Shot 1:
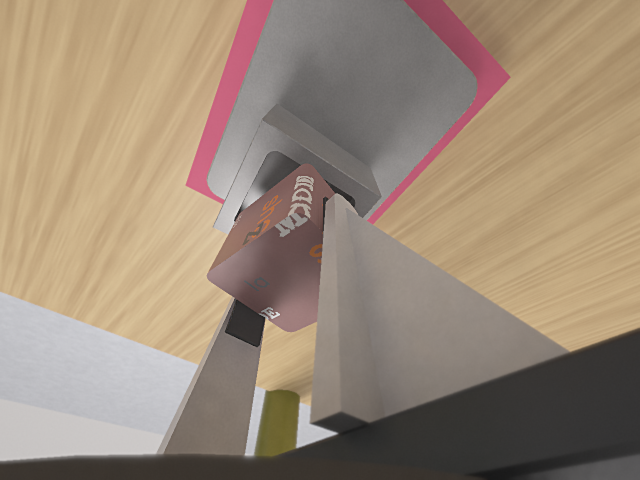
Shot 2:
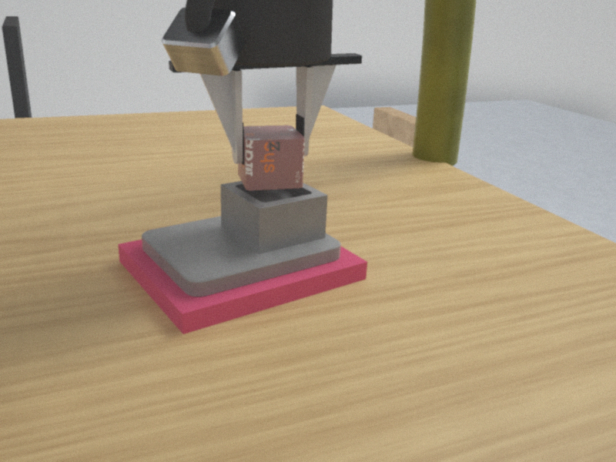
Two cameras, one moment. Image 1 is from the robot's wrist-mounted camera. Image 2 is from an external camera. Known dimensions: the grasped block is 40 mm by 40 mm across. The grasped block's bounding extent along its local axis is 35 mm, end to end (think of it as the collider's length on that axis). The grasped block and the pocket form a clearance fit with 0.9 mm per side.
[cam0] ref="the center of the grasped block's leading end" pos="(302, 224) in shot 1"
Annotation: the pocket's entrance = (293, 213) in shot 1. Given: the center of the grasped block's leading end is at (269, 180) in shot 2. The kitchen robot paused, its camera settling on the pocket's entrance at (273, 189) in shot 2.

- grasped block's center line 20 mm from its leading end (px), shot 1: (297, 254)
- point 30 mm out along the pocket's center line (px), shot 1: (283, 258)
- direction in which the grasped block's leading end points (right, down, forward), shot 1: [0.00, -0.61, 0.80]
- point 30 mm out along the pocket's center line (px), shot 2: (274, 148)
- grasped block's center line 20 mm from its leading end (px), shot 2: (270, 153)
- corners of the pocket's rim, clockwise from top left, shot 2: (233, 185), (282, 177), (314, 193), (263, 203)
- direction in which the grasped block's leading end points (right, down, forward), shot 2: [-0.04, 0.92, 0.38]
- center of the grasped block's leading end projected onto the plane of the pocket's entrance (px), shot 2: (269, 187)
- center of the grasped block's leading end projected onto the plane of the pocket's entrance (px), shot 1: (302, 217)
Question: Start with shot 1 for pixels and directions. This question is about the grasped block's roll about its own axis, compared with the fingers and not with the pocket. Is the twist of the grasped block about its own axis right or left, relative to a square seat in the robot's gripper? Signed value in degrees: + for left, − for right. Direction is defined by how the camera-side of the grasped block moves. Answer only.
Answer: -8
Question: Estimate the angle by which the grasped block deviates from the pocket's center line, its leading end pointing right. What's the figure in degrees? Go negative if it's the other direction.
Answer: 0
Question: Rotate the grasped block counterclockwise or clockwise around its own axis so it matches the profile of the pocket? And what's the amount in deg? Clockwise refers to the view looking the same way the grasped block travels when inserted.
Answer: 19° counterclockwise
